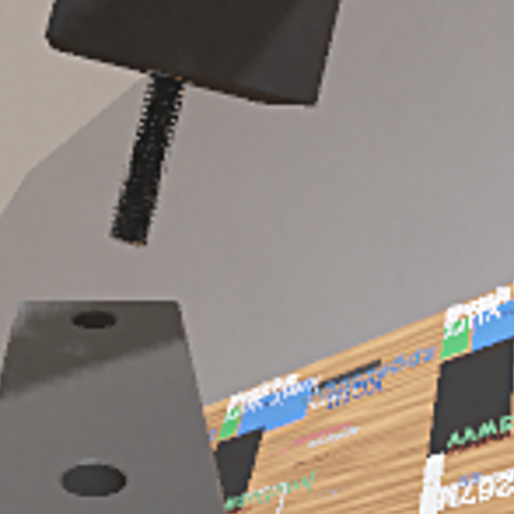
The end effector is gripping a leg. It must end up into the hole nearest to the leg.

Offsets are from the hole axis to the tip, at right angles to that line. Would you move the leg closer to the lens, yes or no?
No
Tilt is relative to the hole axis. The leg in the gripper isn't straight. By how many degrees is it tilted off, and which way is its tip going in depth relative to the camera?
9°, tip toward the camera
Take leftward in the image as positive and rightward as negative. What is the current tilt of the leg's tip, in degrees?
14°
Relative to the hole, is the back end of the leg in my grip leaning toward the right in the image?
Yes
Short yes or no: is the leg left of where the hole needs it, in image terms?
No
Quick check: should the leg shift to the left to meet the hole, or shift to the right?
It should shift to the left.
